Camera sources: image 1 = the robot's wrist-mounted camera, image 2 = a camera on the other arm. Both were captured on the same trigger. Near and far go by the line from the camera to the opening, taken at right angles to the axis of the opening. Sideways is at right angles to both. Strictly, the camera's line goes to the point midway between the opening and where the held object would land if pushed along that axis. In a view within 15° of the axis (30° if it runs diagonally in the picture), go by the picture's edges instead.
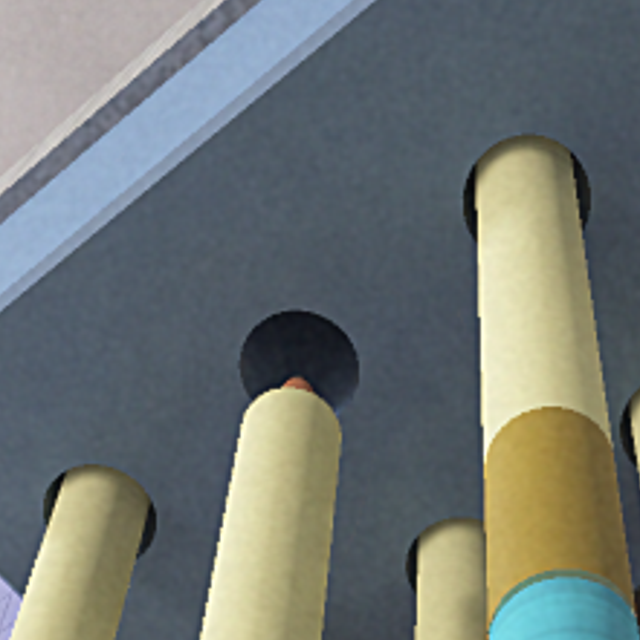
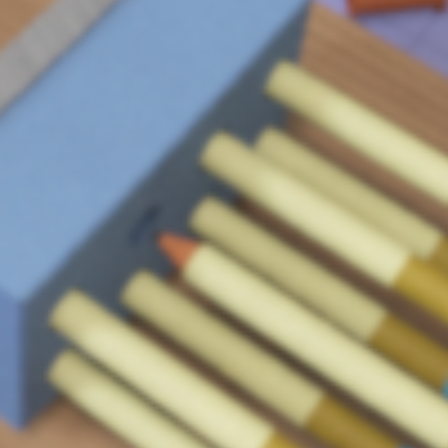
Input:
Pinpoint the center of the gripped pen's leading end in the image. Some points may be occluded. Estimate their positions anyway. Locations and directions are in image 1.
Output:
(299, 378)

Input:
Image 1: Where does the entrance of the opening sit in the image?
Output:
(299, 369)

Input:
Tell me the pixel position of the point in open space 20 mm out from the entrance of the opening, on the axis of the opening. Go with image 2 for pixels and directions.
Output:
(218, 277)

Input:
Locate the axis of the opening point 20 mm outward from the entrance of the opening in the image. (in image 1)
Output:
(284, 469)

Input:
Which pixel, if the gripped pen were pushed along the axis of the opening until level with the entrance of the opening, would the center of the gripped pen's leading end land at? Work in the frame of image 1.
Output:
(301, 368)

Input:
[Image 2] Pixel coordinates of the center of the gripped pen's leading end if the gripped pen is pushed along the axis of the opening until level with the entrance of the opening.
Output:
(144, 226)

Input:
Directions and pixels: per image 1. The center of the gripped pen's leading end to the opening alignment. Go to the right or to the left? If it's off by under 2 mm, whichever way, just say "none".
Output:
none

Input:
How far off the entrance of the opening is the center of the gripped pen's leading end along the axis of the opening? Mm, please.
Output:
2.3 mm

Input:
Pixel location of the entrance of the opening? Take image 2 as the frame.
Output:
(143, 227)

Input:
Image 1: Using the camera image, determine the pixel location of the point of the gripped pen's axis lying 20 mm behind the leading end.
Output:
(285, 480)

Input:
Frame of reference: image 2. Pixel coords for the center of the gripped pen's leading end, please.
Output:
(152, 232)
